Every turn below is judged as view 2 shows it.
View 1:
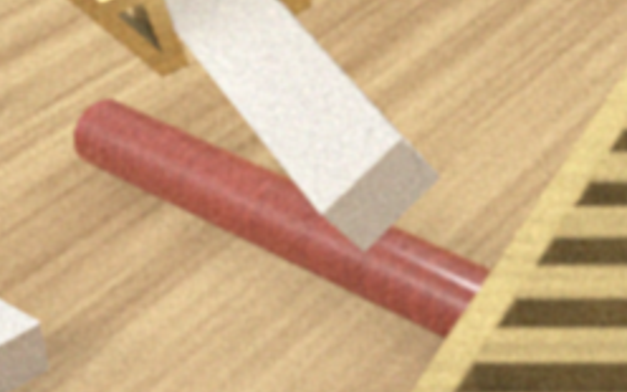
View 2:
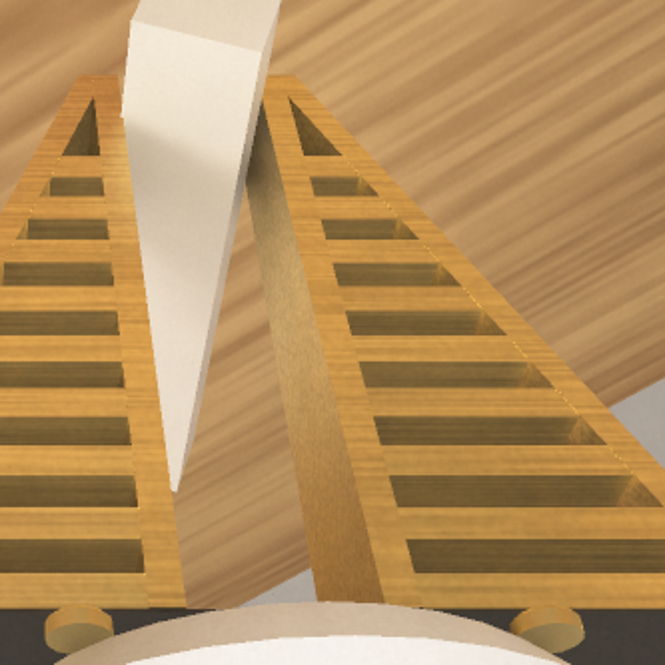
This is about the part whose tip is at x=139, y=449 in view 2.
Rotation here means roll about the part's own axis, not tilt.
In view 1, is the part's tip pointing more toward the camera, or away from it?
toward

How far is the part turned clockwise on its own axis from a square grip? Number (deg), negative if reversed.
+22

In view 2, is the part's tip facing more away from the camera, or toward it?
away
